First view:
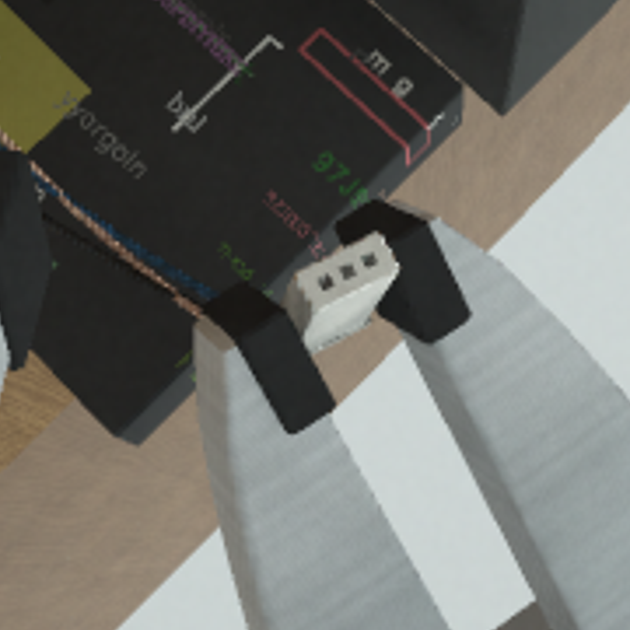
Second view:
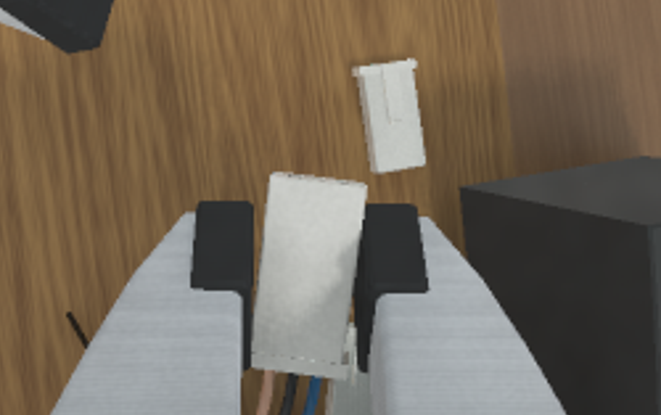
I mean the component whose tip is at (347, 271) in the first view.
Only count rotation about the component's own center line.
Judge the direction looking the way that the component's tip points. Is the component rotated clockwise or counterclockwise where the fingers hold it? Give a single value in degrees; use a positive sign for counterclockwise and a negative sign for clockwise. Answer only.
+4
